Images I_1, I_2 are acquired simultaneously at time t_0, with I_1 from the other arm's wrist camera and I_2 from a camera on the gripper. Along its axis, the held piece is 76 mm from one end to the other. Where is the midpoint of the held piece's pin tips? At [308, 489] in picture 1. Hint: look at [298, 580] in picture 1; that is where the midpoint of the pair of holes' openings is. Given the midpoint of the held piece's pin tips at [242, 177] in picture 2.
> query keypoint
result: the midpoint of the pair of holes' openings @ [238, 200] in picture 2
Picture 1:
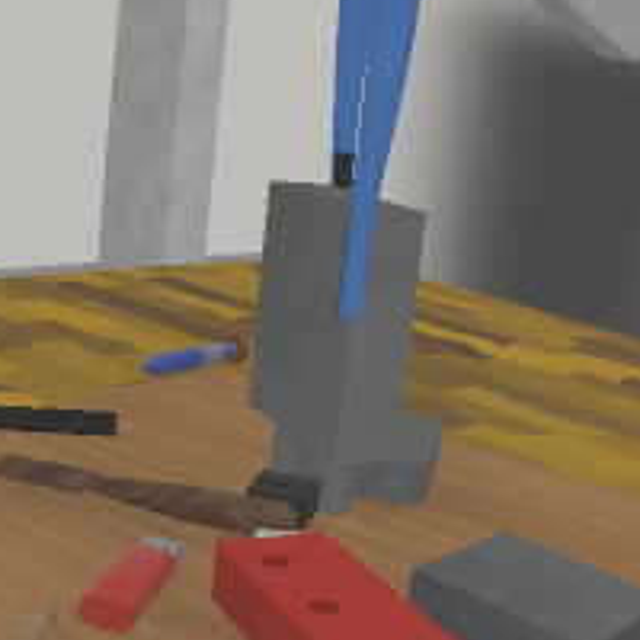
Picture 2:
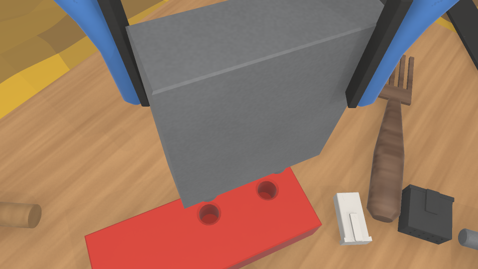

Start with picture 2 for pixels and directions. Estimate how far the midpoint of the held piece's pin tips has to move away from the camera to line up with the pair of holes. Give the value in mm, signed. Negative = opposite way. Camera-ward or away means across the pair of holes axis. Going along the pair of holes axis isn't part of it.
-0.2
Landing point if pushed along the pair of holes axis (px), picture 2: [239, 200]
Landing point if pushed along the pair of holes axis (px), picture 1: [297, 580]
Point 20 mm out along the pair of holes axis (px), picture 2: [241, 184]
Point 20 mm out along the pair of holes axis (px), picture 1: [307, 511]
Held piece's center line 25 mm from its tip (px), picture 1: [320, 396]
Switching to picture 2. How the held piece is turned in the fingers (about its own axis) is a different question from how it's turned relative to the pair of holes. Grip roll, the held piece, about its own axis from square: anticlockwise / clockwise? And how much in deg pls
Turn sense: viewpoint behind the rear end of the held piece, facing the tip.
Anticlockwise, 24 degrees
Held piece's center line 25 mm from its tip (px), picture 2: [246, 147]
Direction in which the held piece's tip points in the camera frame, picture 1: [-0.11, 0.94, 0.32]
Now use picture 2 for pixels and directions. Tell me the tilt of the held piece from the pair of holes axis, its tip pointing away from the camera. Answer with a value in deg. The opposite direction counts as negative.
0
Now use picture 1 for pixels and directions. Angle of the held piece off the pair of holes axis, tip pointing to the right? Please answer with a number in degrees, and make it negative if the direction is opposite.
0
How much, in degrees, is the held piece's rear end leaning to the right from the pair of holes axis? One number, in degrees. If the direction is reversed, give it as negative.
0
